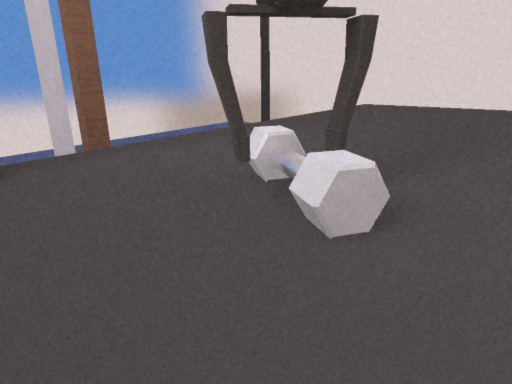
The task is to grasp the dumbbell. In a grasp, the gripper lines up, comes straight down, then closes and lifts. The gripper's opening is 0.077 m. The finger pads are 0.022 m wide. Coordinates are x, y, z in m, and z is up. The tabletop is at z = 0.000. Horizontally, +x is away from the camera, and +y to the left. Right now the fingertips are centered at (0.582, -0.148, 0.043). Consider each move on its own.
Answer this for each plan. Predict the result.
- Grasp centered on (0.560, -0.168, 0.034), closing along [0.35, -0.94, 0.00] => It slips out of the fingers as they lift.
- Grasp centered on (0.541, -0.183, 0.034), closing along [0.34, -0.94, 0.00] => It slips out of the fingers as they lift.
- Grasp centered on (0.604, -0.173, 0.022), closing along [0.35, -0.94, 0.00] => It's held firmly, and lifts cleanly.
